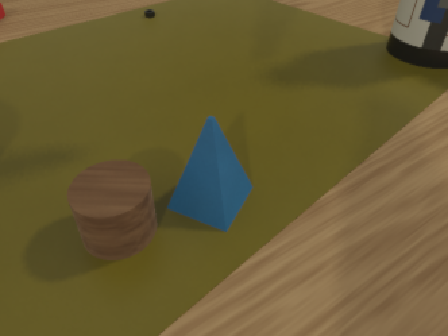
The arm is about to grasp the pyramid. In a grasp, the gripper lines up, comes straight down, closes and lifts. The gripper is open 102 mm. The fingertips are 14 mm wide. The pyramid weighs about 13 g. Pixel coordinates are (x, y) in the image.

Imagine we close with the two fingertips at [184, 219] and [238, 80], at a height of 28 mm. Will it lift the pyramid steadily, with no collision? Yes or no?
Yes
